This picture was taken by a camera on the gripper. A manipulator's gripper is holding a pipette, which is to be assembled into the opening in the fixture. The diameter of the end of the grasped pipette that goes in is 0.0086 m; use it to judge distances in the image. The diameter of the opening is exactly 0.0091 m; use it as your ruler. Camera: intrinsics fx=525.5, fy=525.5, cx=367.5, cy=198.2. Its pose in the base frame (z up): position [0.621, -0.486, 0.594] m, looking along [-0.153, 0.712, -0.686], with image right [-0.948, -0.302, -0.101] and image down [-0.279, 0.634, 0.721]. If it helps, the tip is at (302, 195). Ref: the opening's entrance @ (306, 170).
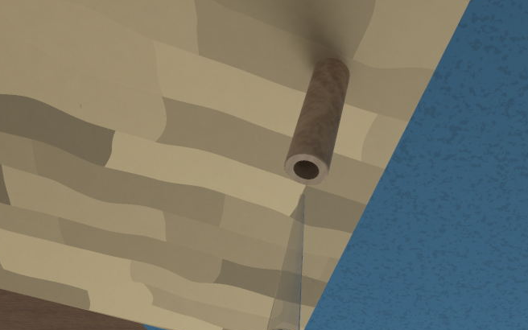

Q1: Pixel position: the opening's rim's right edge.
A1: (318, 173)
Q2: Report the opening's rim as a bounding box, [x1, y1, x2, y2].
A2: [293, 160, 319, 179]
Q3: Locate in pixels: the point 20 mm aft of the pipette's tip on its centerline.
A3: (295, 244)
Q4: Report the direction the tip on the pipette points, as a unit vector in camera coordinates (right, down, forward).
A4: [0.01, -0.71, 0.70]
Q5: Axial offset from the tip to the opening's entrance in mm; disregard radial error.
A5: 15.6 mm
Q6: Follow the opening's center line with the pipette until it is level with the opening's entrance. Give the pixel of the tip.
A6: (310, 163)
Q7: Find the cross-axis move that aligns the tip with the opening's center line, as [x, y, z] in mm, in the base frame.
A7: [0.8, 3.9, 0.0]
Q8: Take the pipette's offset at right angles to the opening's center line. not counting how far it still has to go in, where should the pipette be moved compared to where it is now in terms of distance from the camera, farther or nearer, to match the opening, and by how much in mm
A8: farther, 3.8 mm
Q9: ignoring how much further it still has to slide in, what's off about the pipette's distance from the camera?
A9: it's too close
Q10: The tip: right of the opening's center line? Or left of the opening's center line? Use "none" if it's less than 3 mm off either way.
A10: none
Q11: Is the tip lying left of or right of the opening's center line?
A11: right
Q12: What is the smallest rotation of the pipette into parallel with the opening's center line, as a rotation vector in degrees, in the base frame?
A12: [-2, 5, 0]
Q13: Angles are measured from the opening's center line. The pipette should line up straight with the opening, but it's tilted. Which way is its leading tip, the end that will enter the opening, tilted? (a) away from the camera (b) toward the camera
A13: a
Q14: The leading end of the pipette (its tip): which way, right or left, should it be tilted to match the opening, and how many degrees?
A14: Right, 5°
